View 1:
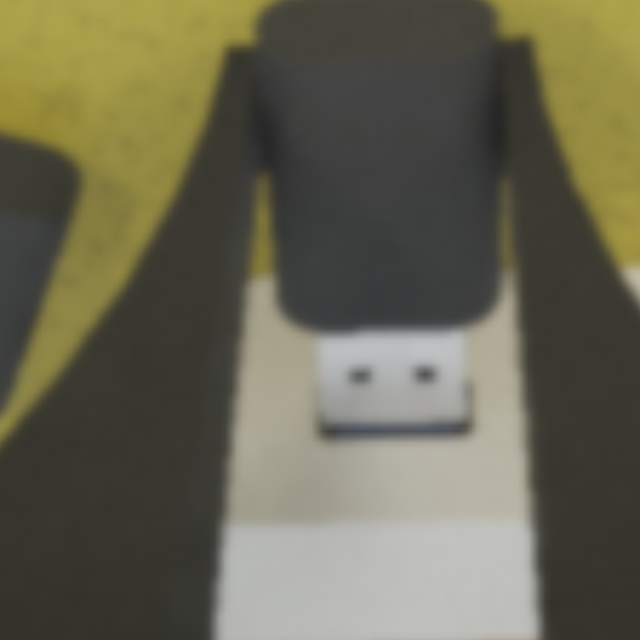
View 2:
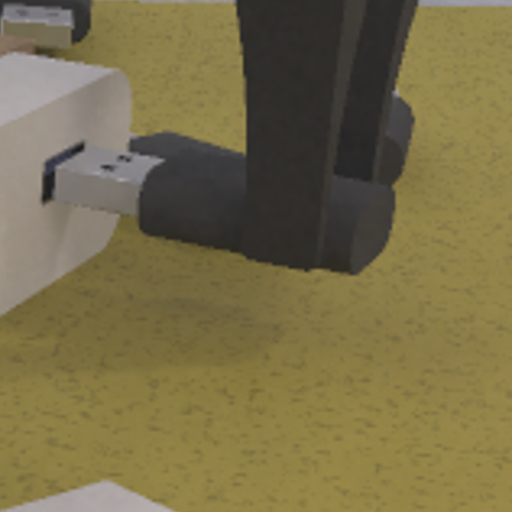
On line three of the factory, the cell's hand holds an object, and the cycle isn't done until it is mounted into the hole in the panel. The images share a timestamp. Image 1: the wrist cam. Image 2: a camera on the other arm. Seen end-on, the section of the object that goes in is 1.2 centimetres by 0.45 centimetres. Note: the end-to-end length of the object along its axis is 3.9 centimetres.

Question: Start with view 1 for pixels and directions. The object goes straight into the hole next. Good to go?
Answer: Yes. It's lined up and straight, so slide it straight in.
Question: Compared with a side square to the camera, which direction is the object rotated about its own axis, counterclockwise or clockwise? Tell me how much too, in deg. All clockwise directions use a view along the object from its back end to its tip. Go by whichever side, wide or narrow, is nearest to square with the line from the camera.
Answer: 3° clockwise
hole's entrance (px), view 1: [395, 409]
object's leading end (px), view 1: [395, 400]
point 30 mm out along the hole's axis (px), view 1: [382, 130]
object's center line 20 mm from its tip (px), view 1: [386, 218]
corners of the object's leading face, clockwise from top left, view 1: [324, 380], [465, 375], [467, 422], [322, 426]
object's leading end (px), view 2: [72, 172]
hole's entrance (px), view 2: [63, 172]
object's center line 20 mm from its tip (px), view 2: [224, 201]
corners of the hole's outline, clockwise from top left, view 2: [44, 163], [84, 142], [81, 180], [41, 203]
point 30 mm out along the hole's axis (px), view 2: [293, 214]
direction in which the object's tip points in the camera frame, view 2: [-0.95, -0.18, 0.24]
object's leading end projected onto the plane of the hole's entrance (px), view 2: [63, 171]
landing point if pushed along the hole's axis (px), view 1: [395, 410]
